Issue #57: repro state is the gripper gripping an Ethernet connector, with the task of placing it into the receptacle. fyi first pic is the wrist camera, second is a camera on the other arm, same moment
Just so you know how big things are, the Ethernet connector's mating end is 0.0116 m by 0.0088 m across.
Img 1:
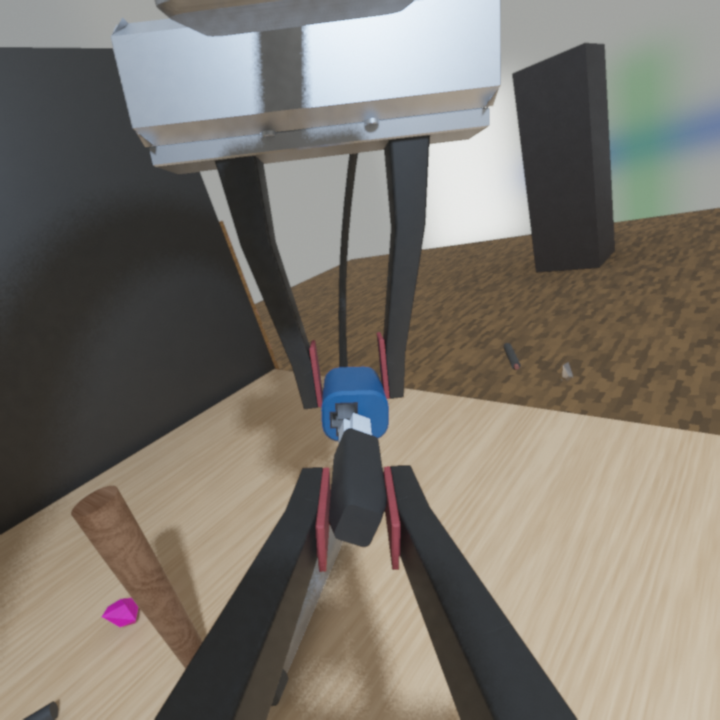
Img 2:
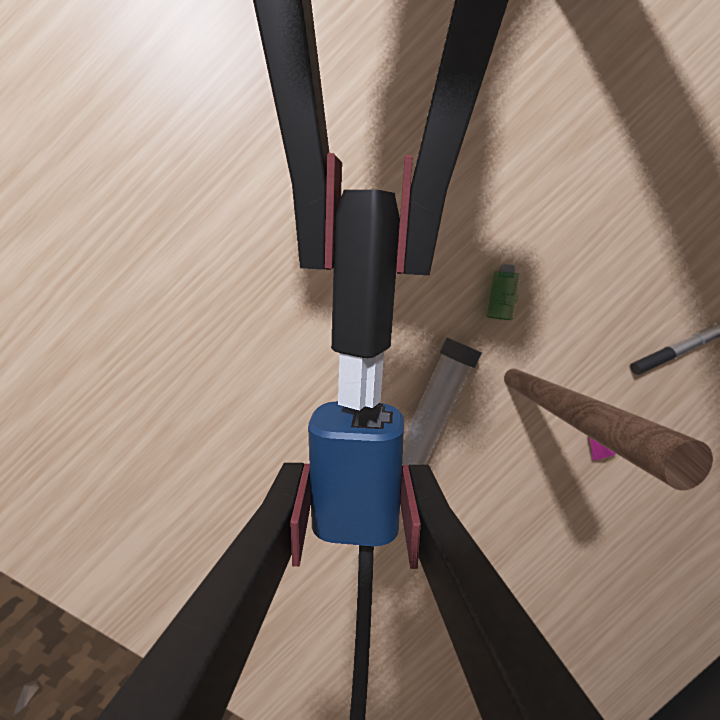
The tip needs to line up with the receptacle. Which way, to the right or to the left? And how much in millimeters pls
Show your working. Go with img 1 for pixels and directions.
Tip at (355, 429), receptacle at (346, 419)
Gap along the axis ≈ 3.1 mm
Pushed straight in, it lands at (355, 425)
Its miss has a component of 7.7 px to the right
Scale that way ≈ 2.66 px/mm
Offset = 7.7 / 2.66 = 2.9 mm
Answer: left, 2.9 mm
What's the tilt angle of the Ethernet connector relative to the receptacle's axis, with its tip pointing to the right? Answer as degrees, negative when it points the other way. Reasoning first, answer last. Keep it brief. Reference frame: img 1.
Tip at (355, 429)
50 mm back along its center line: (357, 515)
If it were straight, that would be at (364, 510)
The difference has a component of 7.5 px to the left
At about 3.93 px/mm, that's 7.5 / 3.93 = 1.9 mm
Its rear end leans asin(1.9 / 50) = 2° that way, so its tip points to the right
Answer: 2
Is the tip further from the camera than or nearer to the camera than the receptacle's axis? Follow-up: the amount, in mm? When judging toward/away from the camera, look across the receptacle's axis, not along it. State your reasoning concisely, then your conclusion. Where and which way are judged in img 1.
Img 1: tip at (355, 429), receptacle at (346, 419)
Img 2: tip at (358, 400), receptacle at (368, 416)
Let g be the gap along the axis, d the offset away from img 1's camera, and s the offset to the right in img 1
s ≈ 2.9 mm
In img 1 it looks 3.8 mm out along the axis: 0.39 g + 0.92 d - 0.02 s = 3.8
In img 2 it looks 4.1 mm out along the axis: 0.89 g + 0.46 d = 4.1
Solving: g = 3.1 mm, d = 2.9 mm
Answer: further, 2.9 mm
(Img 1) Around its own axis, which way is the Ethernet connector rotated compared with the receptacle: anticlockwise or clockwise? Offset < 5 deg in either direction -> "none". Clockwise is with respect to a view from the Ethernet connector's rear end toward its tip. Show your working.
Across its tip, its midline runs from (344, 425) to (366, 433)
Matched to the receptacle, that would run from (343, 429) to (367, 429)
So it's rolled about 23° clockwise
Answer: clockwise
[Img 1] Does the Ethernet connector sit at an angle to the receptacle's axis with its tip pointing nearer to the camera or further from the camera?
nearer
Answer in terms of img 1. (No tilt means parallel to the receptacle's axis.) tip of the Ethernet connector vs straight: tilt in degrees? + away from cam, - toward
-2°
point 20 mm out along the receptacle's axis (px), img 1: (348, 443)
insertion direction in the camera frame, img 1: [-0.04, -0.24, 0.97]
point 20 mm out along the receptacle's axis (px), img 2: (370, 346)
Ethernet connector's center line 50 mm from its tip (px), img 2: (368, 210)
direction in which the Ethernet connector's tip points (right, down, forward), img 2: [-0.04, 0.95, 0.31]
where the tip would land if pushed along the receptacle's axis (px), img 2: (358, 411)
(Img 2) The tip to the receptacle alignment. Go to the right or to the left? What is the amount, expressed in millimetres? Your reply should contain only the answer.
right, 2.9 mm
